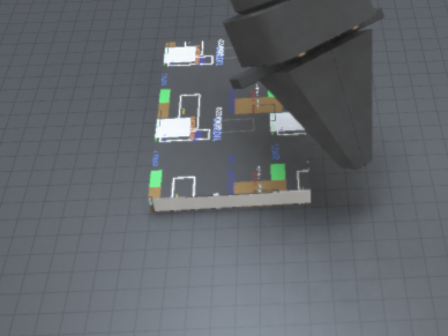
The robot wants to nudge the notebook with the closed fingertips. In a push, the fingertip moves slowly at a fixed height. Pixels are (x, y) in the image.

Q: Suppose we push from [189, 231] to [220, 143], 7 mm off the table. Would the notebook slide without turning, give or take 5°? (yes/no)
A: yes
